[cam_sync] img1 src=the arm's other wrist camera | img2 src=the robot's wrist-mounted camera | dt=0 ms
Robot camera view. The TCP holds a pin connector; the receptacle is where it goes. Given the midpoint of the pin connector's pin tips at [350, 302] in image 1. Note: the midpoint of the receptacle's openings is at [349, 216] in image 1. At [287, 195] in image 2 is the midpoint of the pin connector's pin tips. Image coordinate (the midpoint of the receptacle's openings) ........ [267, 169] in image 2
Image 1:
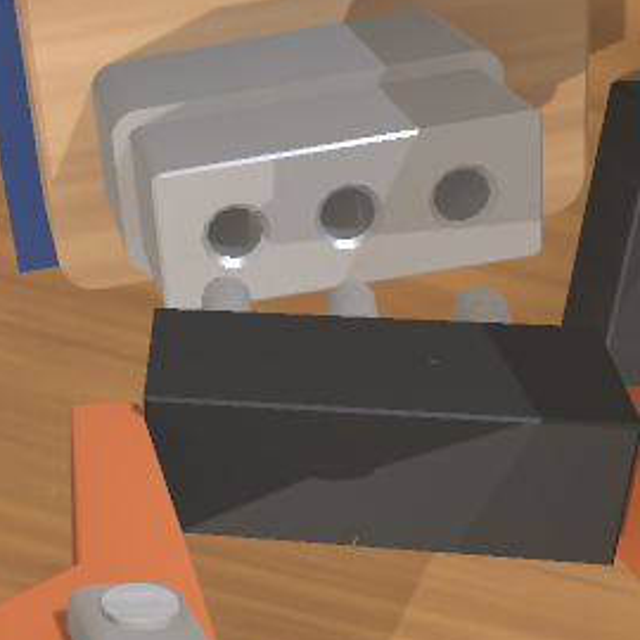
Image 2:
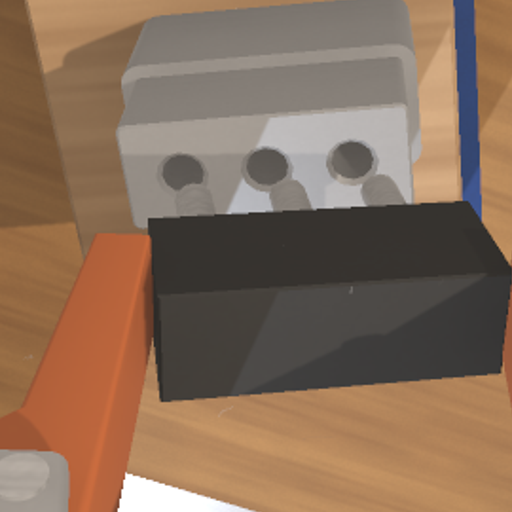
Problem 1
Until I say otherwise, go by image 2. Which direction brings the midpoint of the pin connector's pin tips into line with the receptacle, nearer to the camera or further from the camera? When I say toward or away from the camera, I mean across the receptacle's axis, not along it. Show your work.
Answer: Image 2: leading end at [287, 195], receptacle at [267, 169]
Image 1: leading end at [350, 302], receptacle at [349, 216]
Let g be the gap along the axis, d the offset away from image 2's camera, and s the offset to the right in image 2
s ≈ 3.1 mm
In image 2 it looks 3.0 mm out along the axis: 0.47 g + 0.88 d - 0.02 s = 3.0
In image 1 it looks 6.9 mm out along the axis: 0.44 g - 0.67 d - 0.6 s = 6.9
Solving: g = 13.9 mm, d = -3.9 mm
Answer: Further
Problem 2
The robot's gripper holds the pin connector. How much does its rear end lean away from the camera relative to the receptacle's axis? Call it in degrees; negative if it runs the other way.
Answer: -3
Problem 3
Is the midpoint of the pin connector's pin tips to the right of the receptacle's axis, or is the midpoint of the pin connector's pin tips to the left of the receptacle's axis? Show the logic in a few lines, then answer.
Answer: Leading end at [287, 195], receptacle at [267, 169]
Gap along the axis ≈ 13.9 mm
Pushed straight in, it lands at [291, 146]
Its miss has a component of 22.1 px to the right
Scale that way ≈ 7.18 px/mm
Offset = 22.1 / 7.18 = 3.1 mm
Answer: Right
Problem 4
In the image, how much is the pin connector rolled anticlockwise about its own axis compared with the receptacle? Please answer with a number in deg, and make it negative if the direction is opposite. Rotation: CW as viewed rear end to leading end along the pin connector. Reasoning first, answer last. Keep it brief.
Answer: Across its leading end, its midline runs from [176, 201] to [394, 189]
Matched to the receptacle, that would run from [177, 214] to [394, 176]
So it's rolled about 8° clockwise
Answer: -8
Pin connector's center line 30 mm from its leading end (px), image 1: [373, 462]
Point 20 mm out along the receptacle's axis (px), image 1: [407, 290]
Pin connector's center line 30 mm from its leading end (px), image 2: [332, 322]
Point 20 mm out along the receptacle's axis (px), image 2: [258, 243]
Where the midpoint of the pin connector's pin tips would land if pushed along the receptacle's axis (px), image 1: [315, 250]
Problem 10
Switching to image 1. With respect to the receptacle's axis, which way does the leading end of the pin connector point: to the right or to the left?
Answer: Right
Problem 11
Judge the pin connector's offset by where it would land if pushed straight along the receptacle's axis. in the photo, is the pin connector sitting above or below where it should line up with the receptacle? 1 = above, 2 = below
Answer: 2
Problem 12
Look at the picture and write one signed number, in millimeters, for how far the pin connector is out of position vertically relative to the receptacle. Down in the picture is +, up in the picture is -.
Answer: +3.9 mm
